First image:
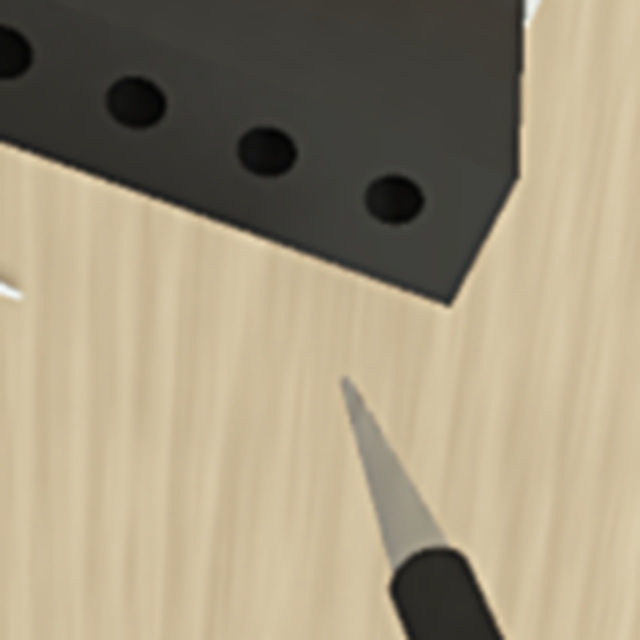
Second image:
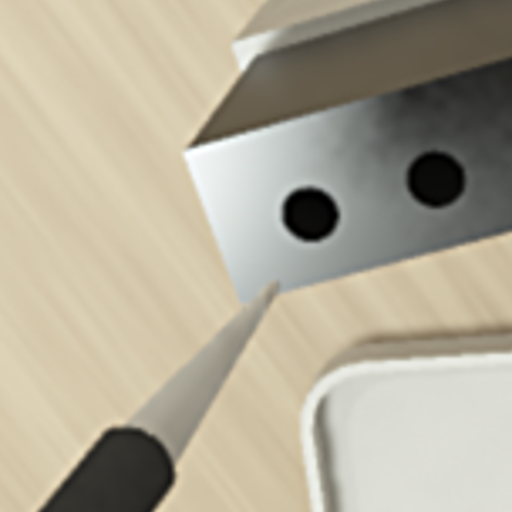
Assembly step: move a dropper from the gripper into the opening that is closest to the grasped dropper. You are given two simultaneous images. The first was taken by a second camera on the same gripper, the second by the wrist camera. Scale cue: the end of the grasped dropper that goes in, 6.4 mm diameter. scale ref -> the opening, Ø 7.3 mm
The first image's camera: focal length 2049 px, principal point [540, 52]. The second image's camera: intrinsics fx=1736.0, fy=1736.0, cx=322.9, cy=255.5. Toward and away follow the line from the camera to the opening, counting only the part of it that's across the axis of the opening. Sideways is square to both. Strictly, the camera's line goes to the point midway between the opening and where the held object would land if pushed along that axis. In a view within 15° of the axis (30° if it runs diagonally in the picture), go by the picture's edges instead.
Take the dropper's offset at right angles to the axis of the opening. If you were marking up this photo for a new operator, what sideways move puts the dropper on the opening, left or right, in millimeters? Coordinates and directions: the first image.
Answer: Right, 3 mm
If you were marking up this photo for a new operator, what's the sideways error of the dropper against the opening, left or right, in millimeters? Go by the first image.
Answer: Left, 3 mm
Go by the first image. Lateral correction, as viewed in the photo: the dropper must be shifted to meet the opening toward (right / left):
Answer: Right
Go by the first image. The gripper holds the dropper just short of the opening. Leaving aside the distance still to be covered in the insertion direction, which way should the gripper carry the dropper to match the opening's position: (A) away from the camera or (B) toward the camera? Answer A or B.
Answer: B
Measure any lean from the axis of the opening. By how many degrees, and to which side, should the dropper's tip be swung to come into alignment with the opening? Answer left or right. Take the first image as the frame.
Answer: 20 degrees, right
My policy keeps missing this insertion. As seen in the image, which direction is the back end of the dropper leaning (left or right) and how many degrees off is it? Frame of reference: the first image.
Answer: Right, 20 degrees
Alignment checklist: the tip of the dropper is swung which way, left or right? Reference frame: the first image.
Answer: left
